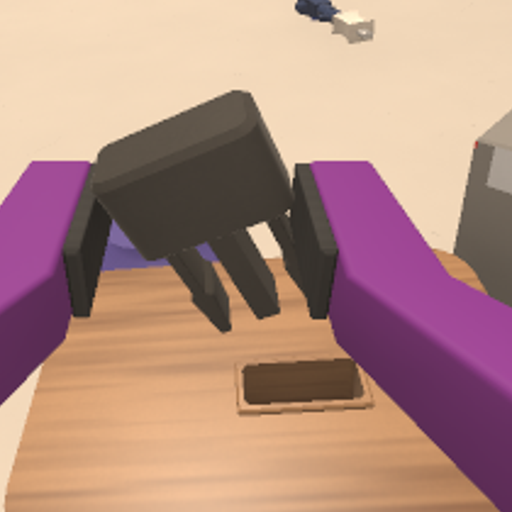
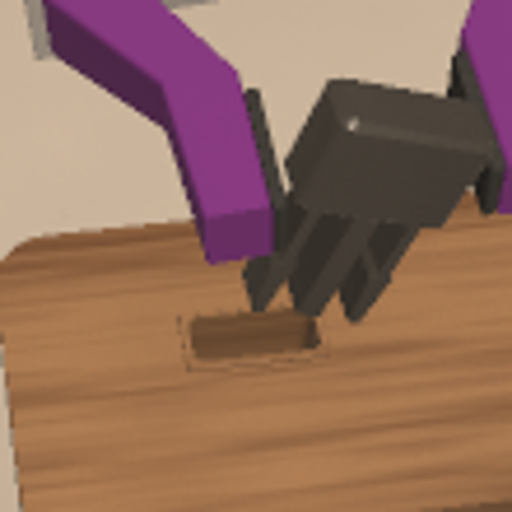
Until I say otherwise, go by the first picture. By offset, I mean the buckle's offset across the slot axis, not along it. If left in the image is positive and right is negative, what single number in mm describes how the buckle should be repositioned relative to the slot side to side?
-5.3 mm
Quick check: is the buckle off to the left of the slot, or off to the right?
It's off to the left.
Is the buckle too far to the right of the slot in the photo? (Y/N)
N
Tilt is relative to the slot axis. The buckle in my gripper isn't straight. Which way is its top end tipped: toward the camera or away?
Toward the camera.
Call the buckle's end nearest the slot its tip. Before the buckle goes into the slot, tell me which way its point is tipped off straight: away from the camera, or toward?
Away
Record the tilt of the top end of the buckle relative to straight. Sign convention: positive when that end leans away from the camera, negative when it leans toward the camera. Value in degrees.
-8.1°
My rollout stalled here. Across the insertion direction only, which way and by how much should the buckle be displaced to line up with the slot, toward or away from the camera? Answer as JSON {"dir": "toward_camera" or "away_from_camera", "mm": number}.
{"dir": "toward_camera", "mm": 4.5}
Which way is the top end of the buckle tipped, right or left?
It's tipped left.
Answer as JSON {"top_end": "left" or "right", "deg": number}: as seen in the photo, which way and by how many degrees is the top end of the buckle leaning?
{"top_end": "left", "deg": 18.8}
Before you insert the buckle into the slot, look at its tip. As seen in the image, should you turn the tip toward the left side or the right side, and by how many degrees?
The left side, 18.8 degrees
